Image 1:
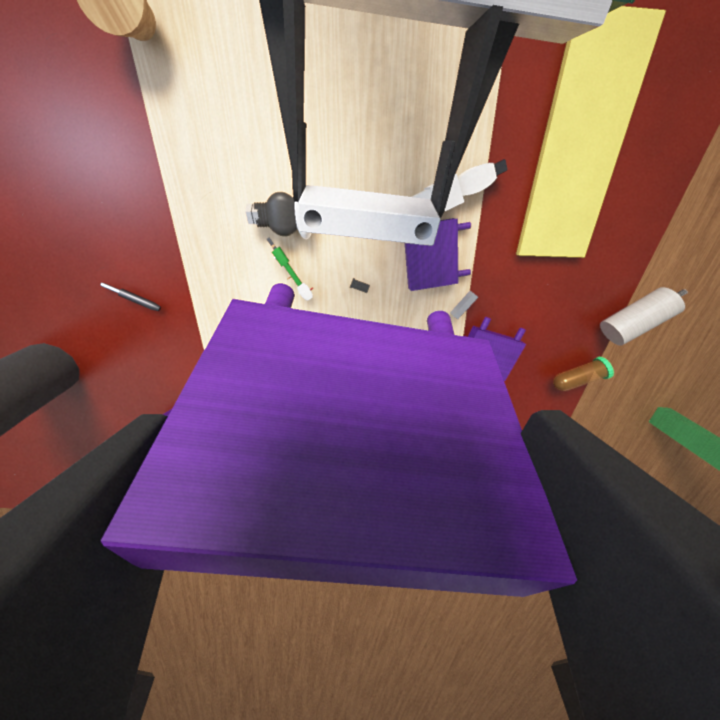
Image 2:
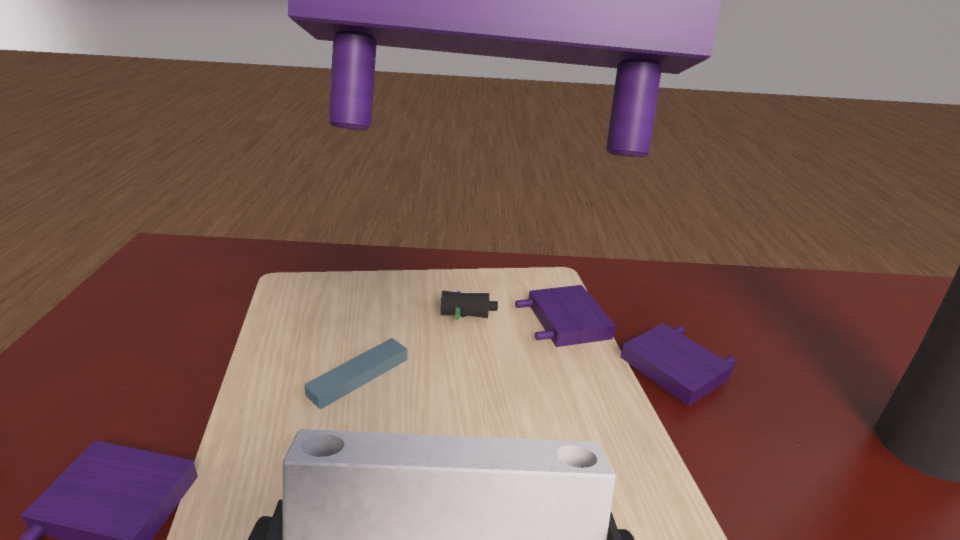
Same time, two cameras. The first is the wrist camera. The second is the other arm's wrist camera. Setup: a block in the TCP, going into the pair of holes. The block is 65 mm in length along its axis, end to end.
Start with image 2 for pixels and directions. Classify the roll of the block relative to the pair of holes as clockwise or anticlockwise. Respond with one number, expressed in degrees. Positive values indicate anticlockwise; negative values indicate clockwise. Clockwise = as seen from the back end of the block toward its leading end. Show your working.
Across its leading end, its midline runs from [329, 126] to [646, 157]
Matched to the pair of holes, that would run from [327, 125] to [643, 157]
So it's rolled about 4° clockwise
Answer: -4
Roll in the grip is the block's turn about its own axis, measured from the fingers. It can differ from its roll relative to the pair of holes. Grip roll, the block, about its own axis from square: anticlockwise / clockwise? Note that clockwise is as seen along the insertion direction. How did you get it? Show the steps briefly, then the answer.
Across its leading end, its midline runs from [329, 126] to [646, 157]
Square in the fingers, that would run from [324, 124] to [637, 158]
So it's rolled about 10° clockwise
Answer: clockwise
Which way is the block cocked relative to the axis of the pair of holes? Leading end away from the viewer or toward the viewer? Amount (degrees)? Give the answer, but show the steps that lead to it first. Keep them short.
Leading end at [487, 141]
20 mm back along its center line: [500, 11]
If it were straight, that would be at [498, 10]
The difference has a component of 1.5 px away from the viewer
At about 1.49 px/mm, that's 1.5 / 1.49 = 1.0 mm
Its back end leans asin(1.0 / 20) = 3° that way, so its leading end points toward the viewer
Answer: 3° toward
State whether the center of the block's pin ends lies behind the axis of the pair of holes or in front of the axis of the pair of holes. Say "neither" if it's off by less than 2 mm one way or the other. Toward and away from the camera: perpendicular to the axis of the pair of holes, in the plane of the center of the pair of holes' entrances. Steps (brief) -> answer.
Image 2: leading end at [487, 141], pair of holes at [451, 450]
Image 1: leading end at [362, 305], pair of holes at [368, 225]
Let g be the gap along the axis, d the offset away from image 2's camera, and s the offset to the right in image 2
s ≈ 2.2 mm
In image 2 it looks 48.1 mm out along the axis: 0.86 g + 0.51 d - 0.01 s = 48.1
In image 1 it looks 21.1 mm out along the axis: 0.35 g + 0.91 d - 0.22 s = 21.1
Solving: g = 54.3 mm, d = 2.8 mm
Answer: behind
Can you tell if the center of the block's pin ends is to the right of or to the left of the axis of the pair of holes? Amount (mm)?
2.2 mm right
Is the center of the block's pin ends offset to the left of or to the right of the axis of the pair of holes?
right
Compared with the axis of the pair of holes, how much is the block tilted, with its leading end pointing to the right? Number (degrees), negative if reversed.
-1
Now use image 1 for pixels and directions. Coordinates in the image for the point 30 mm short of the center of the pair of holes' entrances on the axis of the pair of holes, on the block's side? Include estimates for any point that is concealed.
[370, 258]
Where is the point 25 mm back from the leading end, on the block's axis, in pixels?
[359, 370]
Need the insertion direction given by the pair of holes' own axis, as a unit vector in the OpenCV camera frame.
[0.00, -0.69, 0.73]
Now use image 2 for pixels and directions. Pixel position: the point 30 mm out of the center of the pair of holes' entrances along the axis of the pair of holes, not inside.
[463, 288]
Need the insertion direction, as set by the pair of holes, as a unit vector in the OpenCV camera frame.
[-0.07, 0.97, 0.22]
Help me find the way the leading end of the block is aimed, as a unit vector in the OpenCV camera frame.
[-0.10, 0.98, 0.17]
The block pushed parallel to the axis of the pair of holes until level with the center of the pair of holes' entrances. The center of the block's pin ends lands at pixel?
[464, 442]
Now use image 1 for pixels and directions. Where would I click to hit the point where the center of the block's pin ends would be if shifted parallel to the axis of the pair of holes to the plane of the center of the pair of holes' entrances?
[362, 232]
